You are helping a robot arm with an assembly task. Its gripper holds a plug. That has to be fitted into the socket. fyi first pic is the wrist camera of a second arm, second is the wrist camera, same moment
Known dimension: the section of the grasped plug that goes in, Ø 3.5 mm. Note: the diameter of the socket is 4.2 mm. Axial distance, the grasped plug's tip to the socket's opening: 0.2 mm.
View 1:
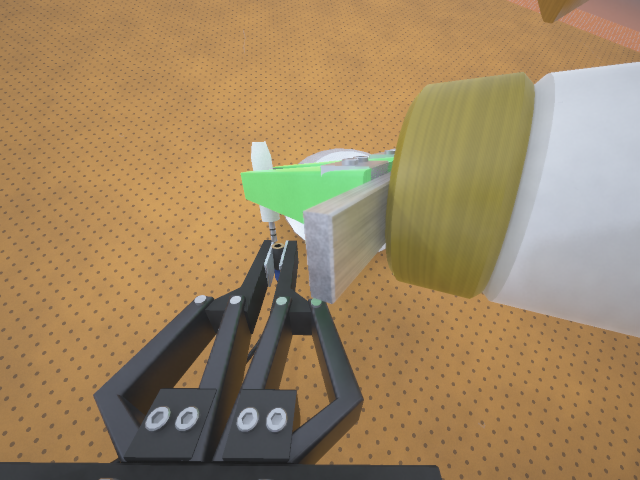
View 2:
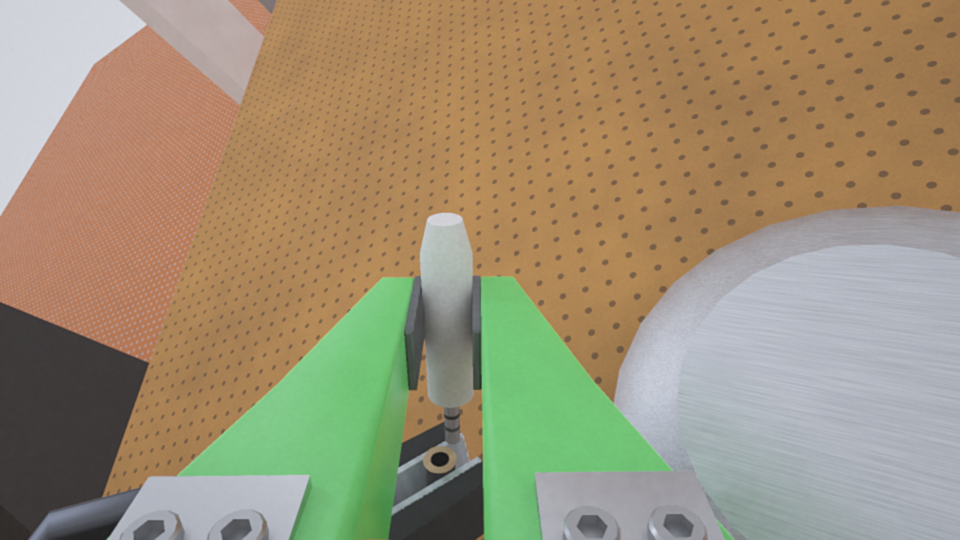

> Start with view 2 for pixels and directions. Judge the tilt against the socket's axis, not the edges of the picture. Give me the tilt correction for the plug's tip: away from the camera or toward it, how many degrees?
Away from the camera, 5°
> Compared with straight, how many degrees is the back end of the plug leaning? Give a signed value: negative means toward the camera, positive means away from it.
+5°
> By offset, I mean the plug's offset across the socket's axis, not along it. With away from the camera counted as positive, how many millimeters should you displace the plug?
-5 mm
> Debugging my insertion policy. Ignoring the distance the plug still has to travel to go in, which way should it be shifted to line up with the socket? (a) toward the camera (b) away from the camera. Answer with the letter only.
a
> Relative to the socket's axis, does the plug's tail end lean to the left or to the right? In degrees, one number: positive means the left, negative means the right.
-1
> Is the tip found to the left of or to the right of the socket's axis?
Right
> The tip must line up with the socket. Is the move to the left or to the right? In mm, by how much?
3 mm left
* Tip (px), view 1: (274, 241)
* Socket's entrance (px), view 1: (277, 245)
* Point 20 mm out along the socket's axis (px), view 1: (274, 213)
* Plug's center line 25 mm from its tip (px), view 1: (268, 200)
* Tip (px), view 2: (452, 440)
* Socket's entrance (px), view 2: (439, 459)
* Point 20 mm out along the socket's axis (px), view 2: (435, 392)
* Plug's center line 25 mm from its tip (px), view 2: (449, 350)
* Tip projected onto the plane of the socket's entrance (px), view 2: (452, 441)
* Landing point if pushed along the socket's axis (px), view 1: (274, 241)
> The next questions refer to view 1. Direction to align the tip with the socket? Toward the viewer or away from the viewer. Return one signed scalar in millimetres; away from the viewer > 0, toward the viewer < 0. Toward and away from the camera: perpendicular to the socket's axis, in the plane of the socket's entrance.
-5
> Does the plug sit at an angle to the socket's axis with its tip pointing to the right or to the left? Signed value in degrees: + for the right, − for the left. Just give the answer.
3
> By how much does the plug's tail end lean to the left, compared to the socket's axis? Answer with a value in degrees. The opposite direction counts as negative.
3
